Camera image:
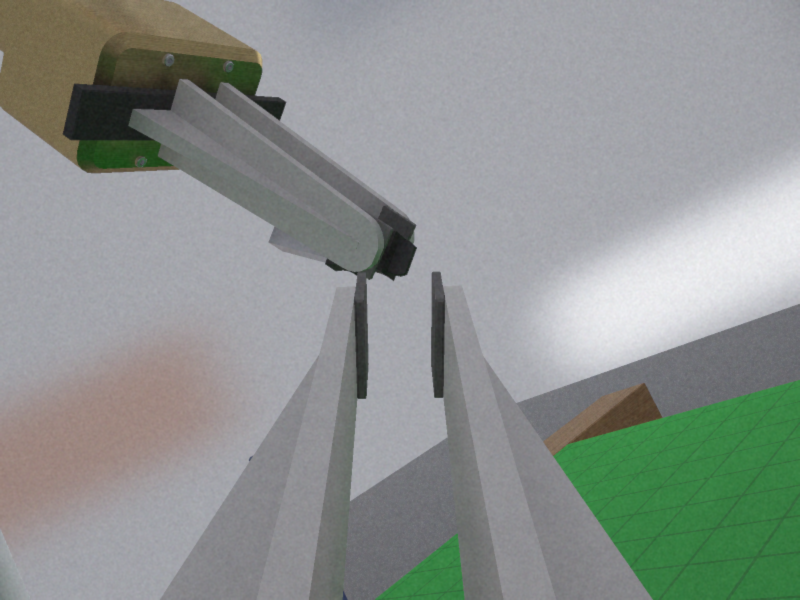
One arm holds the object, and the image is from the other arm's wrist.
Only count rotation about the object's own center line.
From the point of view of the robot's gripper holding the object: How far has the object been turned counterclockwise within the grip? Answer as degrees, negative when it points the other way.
27
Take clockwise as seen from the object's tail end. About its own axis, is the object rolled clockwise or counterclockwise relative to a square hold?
Counterclockwise
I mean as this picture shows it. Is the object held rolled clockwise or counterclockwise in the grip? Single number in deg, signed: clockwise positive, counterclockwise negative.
27
